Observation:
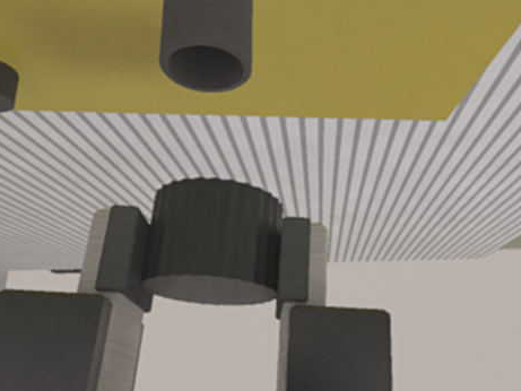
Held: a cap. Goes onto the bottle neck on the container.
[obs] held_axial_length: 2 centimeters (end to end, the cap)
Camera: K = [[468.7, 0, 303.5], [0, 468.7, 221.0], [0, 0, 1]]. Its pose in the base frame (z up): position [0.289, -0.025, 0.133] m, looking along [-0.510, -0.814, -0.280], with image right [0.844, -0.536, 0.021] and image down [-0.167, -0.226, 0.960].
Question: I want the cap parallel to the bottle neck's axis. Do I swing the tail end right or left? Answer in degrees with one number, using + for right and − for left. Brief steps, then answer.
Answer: Leading end at [220, 205]
20 mm back along its center line: [210, 292]
If it were straight, that would be at [217, 293]
The difference has a component of 7.1 px left
At about 4.77 px/mm, that's 7.1 / 4.77 = 1.5 mm
Its tail end leans asin(1.5 / 20) = 4° that way, so its leading end points right
So: 4
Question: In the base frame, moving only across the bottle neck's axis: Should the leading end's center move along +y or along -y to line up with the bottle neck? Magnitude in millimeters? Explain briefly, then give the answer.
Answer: Move right ≈ -4.4 mm, along [0.72, -0.69, 0.00]
Move to the far side ≈ -1.4 mm, along [-0.69, -0.72, 0.00]
y: -4.4 × -0.69 + -1.4 × -0.72 = 4.0 mm
So: +y, 4.0 mm
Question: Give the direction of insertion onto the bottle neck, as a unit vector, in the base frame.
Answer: [0.00, 0.00, -1.00]
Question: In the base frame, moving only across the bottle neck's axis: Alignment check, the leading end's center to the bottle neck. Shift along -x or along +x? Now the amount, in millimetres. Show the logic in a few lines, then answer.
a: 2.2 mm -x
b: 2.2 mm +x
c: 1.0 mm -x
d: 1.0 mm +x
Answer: Move right ≈ -4.4 mm, along [0.72, -0.69, 0.00]
Move to the far side ≈ -1.4 mm, along [-0.69, -0.72, 0.00]
x: -4.4 × 0.72 + -1.4 × -0.69 = -2.2 mm
So: a
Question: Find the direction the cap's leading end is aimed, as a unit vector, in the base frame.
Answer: [0.00, -0.11, -0.99]
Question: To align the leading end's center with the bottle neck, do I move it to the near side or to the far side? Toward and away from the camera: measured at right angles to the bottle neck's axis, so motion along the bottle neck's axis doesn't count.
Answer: near side
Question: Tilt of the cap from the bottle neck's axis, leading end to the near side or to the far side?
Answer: far side
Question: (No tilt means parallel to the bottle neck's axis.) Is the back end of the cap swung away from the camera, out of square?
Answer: No
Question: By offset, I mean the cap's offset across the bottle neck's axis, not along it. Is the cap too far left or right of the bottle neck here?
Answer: right
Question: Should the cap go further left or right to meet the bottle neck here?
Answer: left
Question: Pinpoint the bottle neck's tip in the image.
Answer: [206, 69]
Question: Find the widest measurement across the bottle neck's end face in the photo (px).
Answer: 90 px
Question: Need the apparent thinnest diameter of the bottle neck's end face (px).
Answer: 51 px
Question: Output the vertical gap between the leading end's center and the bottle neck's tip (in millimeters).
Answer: 34.2 mm
